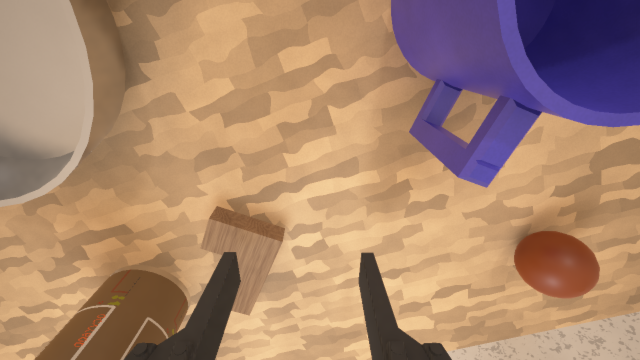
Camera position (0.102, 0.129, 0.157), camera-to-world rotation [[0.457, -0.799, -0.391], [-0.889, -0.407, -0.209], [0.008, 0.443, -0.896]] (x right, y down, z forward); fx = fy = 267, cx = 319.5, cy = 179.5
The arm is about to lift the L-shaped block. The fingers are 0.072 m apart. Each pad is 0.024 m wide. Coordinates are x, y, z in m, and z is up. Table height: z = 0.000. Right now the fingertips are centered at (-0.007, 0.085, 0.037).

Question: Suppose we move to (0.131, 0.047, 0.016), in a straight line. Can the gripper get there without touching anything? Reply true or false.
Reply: false

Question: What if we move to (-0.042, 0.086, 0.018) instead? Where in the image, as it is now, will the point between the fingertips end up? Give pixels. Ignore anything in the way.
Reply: (279, 280)

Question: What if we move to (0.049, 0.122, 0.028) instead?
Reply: (282, 158)
